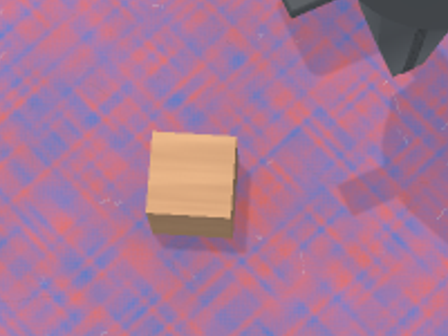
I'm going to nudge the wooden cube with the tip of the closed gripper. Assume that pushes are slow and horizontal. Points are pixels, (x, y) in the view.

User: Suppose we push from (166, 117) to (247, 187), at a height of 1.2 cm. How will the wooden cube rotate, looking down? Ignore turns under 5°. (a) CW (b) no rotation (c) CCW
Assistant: a
